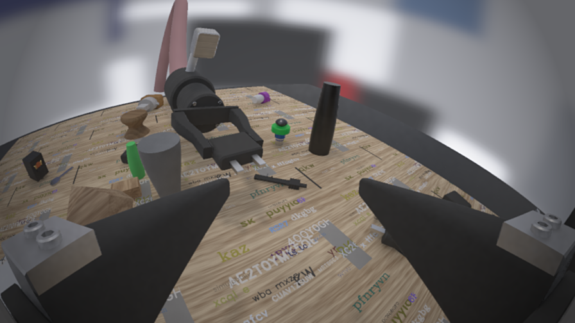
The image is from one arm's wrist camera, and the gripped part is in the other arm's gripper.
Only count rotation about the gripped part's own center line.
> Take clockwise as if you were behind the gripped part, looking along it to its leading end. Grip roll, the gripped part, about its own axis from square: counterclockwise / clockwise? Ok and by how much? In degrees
clockwise, 6°
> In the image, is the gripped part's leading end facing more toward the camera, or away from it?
toward
